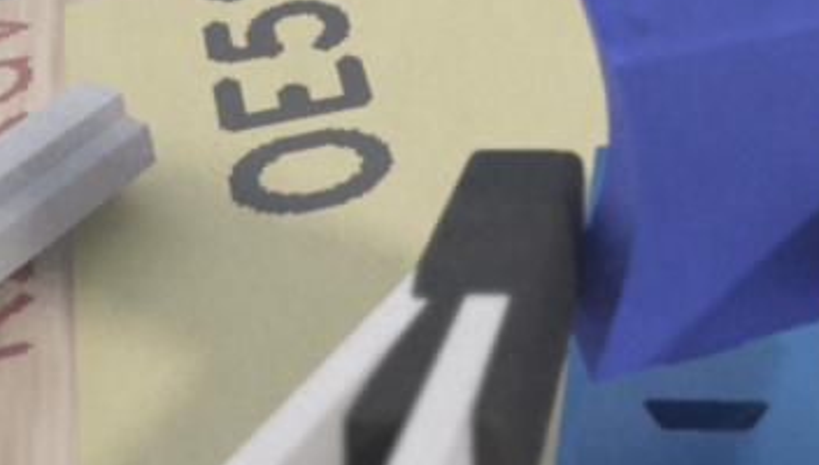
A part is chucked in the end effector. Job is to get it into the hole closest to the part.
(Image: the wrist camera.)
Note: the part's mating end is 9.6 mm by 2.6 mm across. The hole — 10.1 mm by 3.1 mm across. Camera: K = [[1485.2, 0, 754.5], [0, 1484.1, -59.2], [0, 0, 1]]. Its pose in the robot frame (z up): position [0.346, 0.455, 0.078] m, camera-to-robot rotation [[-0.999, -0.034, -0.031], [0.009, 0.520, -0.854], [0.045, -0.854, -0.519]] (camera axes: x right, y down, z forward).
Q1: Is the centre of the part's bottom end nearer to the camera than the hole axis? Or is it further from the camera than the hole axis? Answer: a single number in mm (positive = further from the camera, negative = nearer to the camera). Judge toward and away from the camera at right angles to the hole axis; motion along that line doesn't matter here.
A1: 1.2
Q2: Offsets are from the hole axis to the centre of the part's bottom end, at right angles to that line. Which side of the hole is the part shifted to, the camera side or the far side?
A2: The far side, 1.2 mm.
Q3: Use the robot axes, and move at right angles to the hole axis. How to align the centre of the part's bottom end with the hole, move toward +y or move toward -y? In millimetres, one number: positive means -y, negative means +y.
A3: -1.2
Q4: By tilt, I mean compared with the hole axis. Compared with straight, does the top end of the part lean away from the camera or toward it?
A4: toward
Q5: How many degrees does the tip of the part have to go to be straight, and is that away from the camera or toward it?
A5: 7°, toward the camera
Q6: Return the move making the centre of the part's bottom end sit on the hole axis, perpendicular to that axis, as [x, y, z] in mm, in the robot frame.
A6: [-0.8, 1.2, 0.0]
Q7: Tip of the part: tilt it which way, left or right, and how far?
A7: 4° to the right
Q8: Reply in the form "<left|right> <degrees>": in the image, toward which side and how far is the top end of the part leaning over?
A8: right 4
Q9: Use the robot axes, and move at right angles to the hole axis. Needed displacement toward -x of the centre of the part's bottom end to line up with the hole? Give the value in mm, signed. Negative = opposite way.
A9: 0.8
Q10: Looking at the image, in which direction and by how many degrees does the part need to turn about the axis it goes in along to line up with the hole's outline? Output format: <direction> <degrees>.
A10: clockwise 22
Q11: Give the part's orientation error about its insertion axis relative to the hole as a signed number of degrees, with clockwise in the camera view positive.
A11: -22°
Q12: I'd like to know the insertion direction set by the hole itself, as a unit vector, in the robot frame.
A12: [0.00, 0.00, -1.00]
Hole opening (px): x=706, y=415
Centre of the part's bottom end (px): x=698, y=344
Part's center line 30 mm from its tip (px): x=737, y=66
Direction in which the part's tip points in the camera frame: [-0.11, 0.78, 0.62]
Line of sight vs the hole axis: 41 deg
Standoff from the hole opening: 6.6 mm
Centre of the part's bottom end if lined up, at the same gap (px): x=708, y=356
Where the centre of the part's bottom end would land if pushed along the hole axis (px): x=696, y=402
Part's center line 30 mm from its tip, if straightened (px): x=709, y=28
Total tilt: 8 deg
